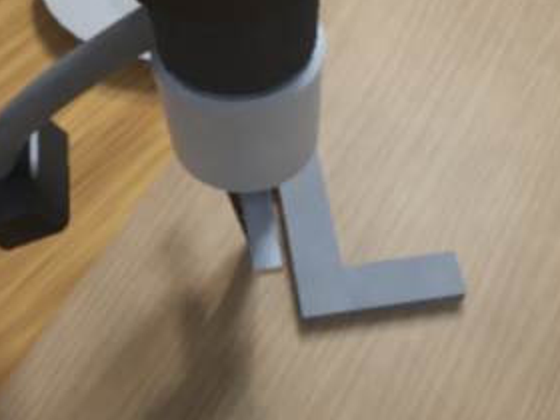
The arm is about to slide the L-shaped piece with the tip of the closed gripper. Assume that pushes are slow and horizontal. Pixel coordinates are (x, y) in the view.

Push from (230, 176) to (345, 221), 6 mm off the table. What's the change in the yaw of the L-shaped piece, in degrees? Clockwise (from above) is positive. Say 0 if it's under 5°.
22
